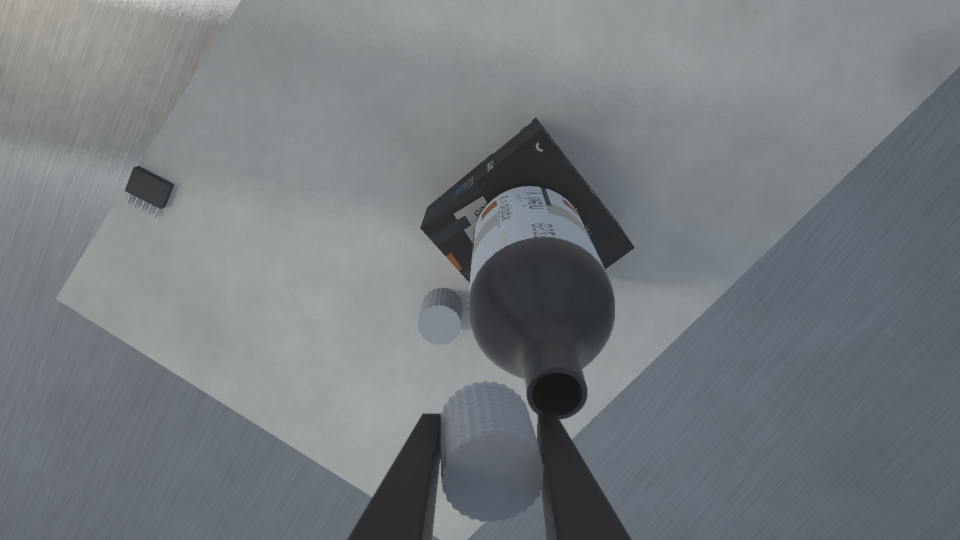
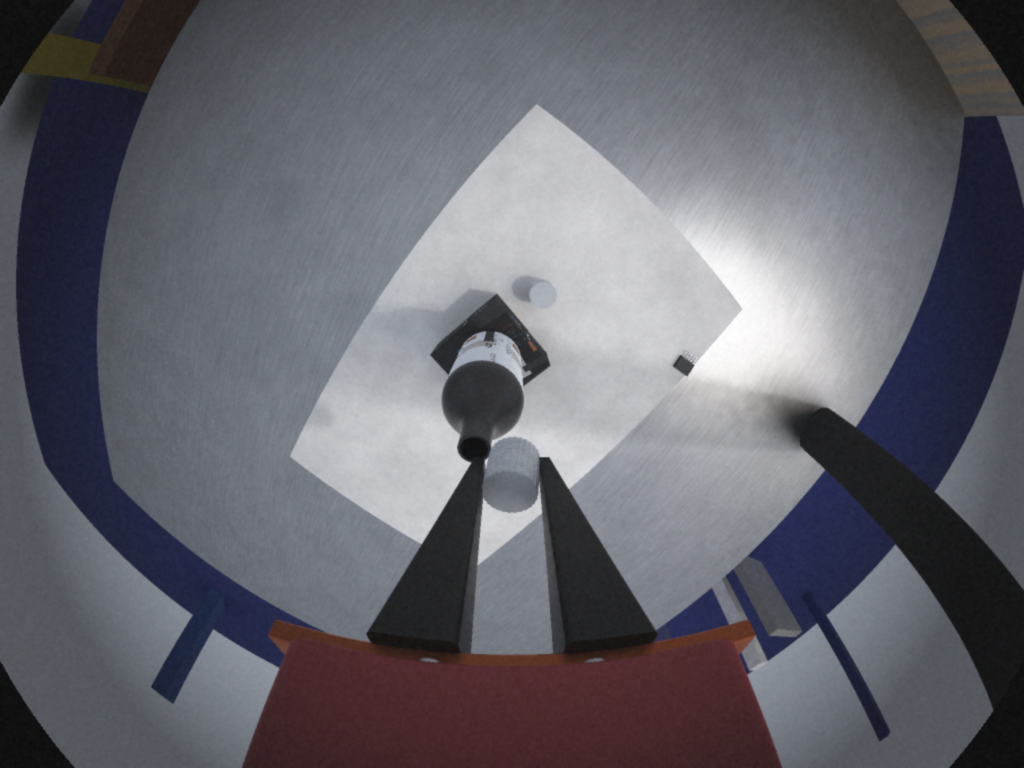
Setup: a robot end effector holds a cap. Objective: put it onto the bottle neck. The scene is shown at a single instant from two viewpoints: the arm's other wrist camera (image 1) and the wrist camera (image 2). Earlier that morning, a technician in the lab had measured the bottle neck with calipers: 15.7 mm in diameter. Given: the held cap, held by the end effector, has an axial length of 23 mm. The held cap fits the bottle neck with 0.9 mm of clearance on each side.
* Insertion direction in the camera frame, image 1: [0.00, -0.37, 0.93]
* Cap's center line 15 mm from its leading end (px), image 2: (511, 479)
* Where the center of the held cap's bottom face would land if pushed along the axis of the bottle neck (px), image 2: (514, 446)
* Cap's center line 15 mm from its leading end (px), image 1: (490, 456)

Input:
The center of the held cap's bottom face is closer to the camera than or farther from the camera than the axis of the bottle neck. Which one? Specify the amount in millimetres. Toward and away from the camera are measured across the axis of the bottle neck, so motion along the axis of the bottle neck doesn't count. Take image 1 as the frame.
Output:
0 mm
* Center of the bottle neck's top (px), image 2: (473, 449)
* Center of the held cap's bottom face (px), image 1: (484, 421)
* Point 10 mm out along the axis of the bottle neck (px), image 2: (471, 461)
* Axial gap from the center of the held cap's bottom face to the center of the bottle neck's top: 9 mm
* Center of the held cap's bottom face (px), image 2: (514, 457)

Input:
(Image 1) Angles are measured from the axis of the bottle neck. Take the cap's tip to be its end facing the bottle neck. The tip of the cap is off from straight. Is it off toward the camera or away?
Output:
away

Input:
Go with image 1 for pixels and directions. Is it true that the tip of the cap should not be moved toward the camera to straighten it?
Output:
No
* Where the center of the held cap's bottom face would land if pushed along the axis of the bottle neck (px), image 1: (484, 400)

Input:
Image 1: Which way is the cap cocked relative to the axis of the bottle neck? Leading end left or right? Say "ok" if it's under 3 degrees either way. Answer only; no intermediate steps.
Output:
Left

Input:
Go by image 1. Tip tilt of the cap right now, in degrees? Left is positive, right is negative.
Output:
+6°
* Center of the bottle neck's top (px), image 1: (557, 394)
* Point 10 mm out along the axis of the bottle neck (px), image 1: (561, 416)

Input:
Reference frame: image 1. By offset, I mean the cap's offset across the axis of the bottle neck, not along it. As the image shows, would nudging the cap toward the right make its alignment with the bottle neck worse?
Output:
No
